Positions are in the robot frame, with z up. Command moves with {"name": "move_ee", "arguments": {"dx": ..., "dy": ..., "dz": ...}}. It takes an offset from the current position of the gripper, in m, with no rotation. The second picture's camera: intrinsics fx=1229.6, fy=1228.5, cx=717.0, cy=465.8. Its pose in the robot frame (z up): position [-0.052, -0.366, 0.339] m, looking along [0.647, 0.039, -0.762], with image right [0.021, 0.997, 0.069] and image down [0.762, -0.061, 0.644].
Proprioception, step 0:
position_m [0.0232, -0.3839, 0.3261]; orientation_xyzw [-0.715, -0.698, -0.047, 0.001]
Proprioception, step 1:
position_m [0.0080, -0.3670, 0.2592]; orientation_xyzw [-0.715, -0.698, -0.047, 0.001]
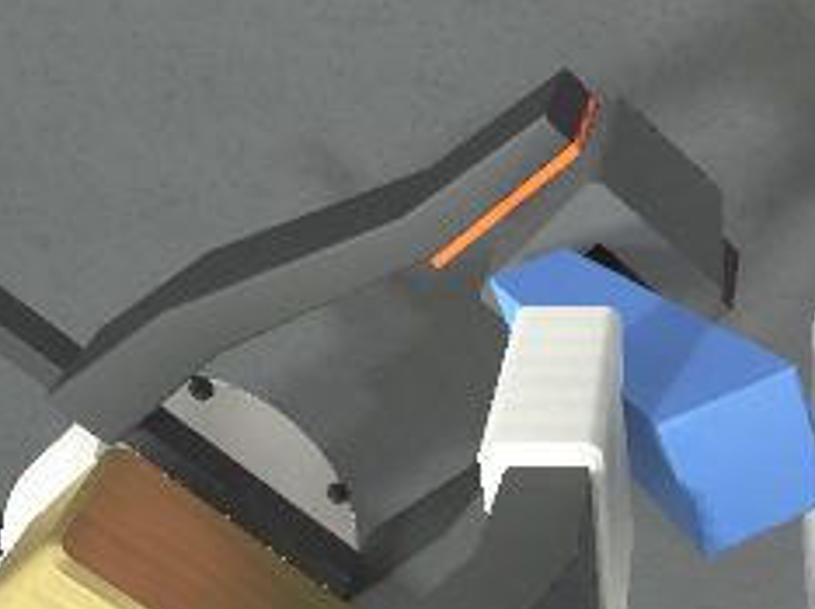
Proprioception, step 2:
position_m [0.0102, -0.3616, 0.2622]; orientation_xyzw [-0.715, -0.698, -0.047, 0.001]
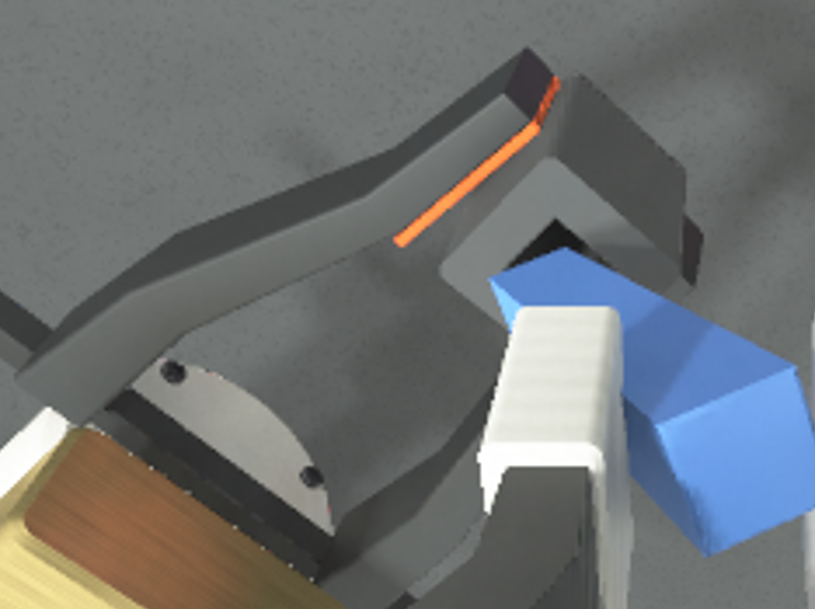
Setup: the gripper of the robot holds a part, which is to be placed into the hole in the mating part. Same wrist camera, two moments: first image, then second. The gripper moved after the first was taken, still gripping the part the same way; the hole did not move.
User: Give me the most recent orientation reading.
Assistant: [-0.715, -0.698, -0.047, 0.001]

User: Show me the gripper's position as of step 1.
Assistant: [0.0080, -0.3670, 0.2592]

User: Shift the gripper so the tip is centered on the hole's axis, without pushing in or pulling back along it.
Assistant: {"name": "move_ee", "arguments": {"dx": 0.0014, "dy": 0.0010, "dz": 0.0002}}
